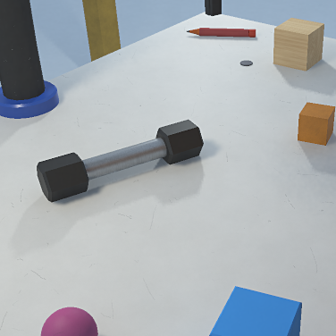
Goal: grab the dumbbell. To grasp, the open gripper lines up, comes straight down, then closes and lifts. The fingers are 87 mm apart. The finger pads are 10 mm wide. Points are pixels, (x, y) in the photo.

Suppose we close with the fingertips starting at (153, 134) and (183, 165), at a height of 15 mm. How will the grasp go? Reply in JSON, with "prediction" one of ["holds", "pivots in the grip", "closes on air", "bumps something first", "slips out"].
{"prediction": "pivots in the grip"}
